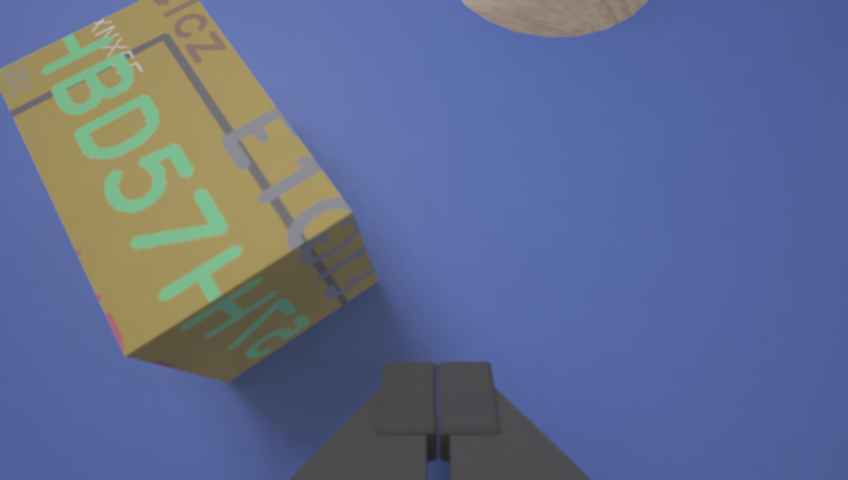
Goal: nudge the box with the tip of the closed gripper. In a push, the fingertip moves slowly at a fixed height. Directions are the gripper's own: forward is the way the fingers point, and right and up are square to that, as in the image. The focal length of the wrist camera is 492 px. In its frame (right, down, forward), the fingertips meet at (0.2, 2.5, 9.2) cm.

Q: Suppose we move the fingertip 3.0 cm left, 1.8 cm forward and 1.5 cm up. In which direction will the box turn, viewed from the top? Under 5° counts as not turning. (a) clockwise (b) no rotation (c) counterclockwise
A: b

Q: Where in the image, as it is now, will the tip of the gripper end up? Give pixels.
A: (292, 258)

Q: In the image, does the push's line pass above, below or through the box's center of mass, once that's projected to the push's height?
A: Through it
